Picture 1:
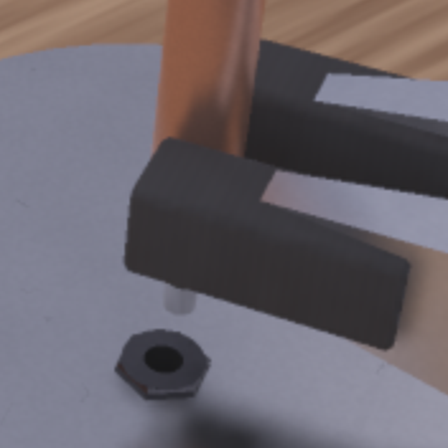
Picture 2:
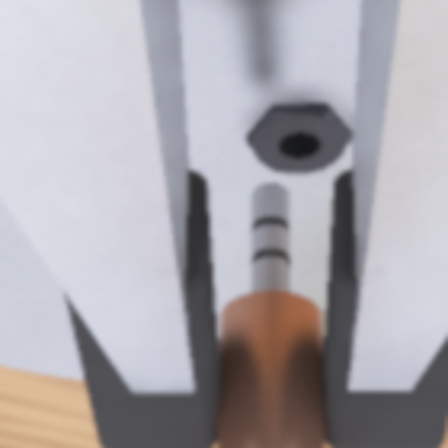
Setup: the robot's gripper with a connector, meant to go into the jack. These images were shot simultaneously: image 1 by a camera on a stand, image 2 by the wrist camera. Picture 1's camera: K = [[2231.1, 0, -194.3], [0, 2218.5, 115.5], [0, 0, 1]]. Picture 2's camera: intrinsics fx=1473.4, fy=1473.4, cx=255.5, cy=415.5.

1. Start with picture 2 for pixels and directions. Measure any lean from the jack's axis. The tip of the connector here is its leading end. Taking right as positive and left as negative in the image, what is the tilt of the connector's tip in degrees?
2°
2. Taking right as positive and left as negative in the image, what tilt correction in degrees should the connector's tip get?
-2°
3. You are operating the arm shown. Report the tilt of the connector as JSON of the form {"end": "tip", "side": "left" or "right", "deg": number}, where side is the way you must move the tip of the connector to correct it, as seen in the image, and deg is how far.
{"end": "tip", "side": "left", "deg": 2}
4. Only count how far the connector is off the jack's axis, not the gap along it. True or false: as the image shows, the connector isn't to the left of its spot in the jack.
False
